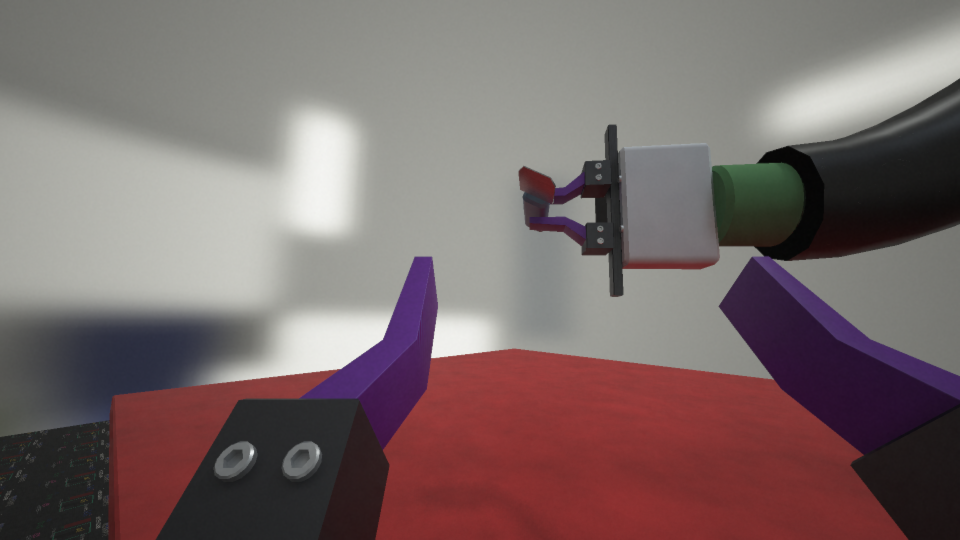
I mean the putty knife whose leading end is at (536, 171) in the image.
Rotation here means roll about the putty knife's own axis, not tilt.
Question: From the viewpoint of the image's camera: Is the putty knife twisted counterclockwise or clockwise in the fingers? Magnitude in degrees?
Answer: Clockwise, 27°
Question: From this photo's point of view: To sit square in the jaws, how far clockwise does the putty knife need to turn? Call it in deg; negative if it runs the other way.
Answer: -27
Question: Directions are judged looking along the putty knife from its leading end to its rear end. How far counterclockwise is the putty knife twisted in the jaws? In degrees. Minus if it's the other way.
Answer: -27
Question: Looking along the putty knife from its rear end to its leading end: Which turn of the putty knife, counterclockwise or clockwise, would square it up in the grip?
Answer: Clockwise
